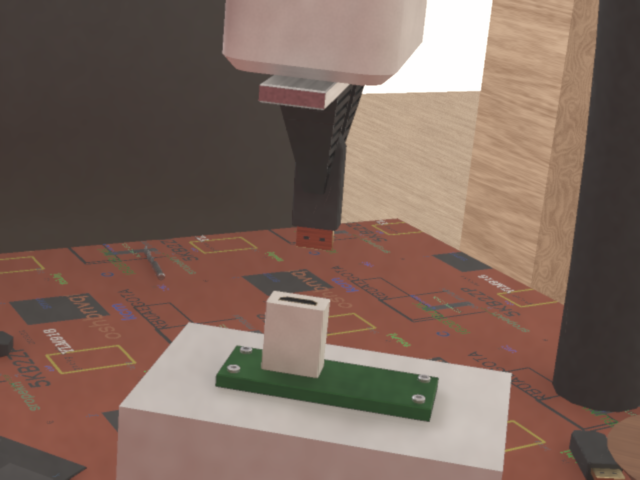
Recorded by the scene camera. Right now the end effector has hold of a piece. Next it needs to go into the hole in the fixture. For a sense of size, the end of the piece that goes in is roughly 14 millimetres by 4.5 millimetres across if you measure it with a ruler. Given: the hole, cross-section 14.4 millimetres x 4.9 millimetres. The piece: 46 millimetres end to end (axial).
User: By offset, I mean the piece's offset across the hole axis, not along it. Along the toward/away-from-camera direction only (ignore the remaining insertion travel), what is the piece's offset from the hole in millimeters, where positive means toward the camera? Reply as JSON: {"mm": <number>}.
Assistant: {"mm": -5.4}

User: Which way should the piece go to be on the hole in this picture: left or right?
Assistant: left

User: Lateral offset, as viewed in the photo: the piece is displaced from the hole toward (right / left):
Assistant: Right
